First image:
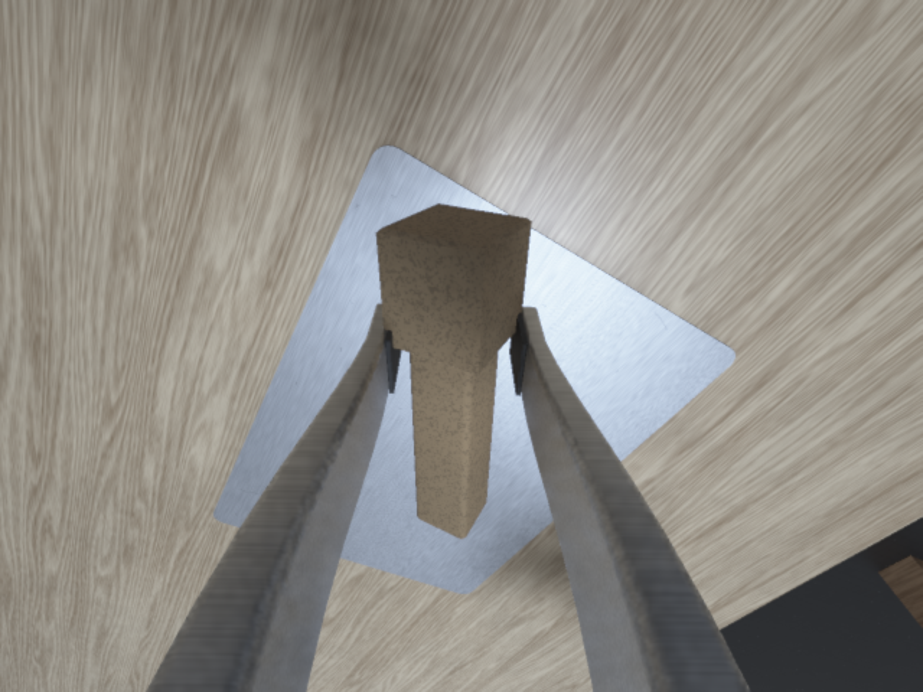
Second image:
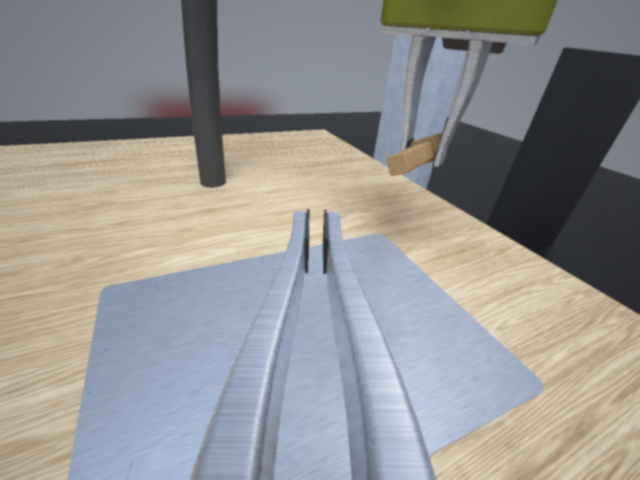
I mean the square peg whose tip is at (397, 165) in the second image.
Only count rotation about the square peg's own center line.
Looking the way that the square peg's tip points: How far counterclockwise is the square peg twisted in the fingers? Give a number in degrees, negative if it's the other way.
-28

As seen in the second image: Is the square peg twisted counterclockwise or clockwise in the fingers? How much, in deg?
Counterclockwise, 28 degrees

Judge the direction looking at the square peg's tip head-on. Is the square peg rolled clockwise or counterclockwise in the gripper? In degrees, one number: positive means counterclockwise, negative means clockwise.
28

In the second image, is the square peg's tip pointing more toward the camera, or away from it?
Toward
